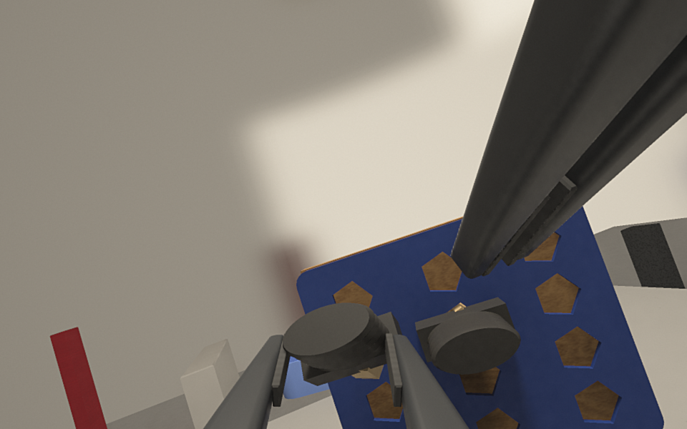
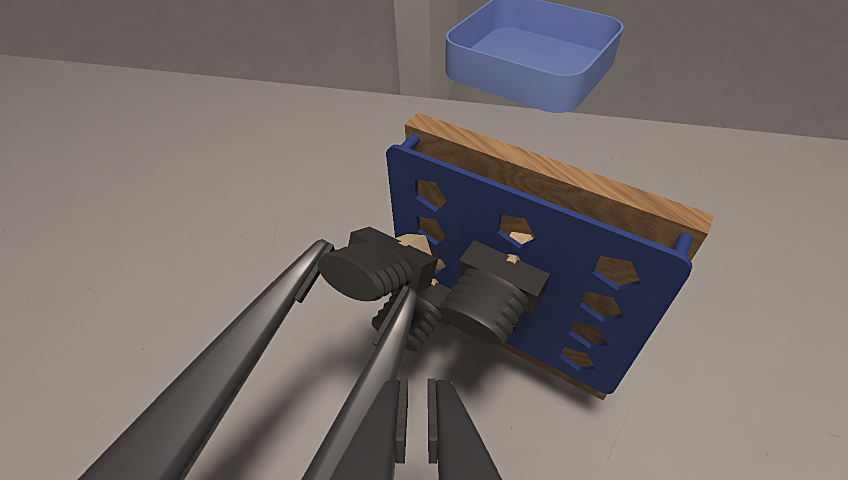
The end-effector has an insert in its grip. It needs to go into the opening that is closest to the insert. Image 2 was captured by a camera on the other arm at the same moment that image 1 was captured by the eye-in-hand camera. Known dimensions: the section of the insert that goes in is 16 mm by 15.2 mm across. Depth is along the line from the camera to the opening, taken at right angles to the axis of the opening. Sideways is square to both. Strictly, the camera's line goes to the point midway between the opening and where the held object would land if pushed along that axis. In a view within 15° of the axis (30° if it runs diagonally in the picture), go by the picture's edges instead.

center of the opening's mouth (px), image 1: [369, 352]
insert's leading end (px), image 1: [368, 362]
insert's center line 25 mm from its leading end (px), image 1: [351, 348]
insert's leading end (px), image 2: [417, 247]
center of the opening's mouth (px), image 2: [430, 230]
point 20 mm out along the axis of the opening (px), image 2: [408, 256]
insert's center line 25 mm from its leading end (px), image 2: [388, 260]
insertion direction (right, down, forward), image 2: [0.54, -0.64, 0.55]
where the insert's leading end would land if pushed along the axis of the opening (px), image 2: [431, 231]
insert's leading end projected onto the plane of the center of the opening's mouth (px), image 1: [370, 352]
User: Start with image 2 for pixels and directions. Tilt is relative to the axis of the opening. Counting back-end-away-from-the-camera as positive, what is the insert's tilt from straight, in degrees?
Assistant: -27.3 degrees
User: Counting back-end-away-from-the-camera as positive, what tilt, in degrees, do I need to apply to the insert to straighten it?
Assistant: 27.3 degrees
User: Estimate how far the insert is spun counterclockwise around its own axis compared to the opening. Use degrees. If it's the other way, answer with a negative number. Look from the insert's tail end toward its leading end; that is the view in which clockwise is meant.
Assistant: 1.5
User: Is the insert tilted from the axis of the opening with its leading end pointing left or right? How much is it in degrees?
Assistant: 14.7° right
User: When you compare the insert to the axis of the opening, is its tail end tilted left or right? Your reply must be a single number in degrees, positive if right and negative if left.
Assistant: -14.7
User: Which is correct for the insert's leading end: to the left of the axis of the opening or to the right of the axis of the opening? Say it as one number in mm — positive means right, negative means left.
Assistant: 0.8
